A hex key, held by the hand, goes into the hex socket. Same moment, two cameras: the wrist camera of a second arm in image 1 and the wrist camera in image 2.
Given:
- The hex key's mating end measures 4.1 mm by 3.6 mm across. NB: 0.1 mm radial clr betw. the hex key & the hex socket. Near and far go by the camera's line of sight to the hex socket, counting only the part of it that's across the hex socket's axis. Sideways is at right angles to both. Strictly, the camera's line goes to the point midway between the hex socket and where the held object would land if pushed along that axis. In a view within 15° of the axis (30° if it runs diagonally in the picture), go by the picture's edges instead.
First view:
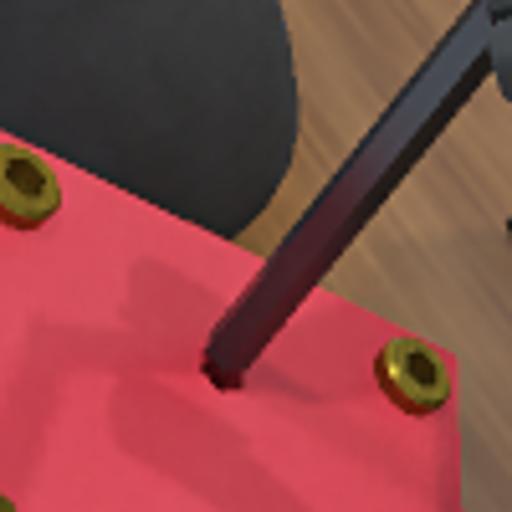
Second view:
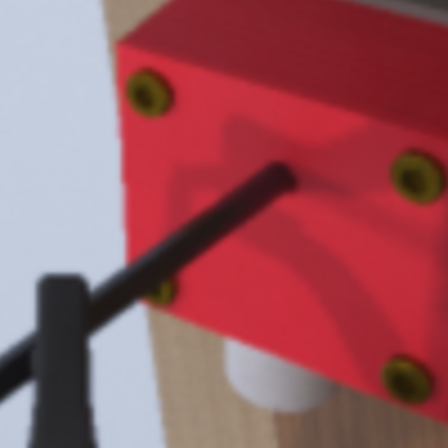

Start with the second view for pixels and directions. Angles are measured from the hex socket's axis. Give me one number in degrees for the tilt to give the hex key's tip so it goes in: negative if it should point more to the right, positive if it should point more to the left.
+8°
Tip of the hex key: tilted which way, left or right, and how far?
8° to the right
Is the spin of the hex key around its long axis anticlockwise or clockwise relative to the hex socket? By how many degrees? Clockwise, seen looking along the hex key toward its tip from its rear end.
Can't tell exactly from this view: somewhere between 38° clockwise and 4° clockwise. A closer look or another angle would help.
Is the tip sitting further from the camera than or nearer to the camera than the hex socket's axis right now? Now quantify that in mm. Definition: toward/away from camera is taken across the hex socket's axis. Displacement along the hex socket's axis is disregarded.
1.1 mm nearer
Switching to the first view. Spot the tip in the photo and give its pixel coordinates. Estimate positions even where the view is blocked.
(226, 354)
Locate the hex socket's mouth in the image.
(222, 370)
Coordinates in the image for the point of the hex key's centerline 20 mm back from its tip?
(356, 192)
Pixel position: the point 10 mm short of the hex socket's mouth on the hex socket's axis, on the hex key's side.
(301, 302)
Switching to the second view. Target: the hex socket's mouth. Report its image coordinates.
(284, 181)
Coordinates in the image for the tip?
(283, 174)
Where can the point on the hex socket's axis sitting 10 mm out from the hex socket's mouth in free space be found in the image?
(245, 223)
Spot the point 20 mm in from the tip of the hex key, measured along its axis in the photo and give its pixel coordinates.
(181, 248)
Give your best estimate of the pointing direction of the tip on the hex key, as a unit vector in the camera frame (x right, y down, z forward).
[0.68, -0.34, 0.65]
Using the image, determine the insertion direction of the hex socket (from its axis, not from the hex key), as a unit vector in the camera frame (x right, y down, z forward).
[0.57, -0.40, 0.72]
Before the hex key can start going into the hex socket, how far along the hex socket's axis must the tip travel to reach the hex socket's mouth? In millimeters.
0.4 mm
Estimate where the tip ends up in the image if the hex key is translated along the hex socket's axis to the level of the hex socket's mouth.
(284, 172)
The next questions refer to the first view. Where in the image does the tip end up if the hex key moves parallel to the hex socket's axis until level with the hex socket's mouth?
(223, 356)
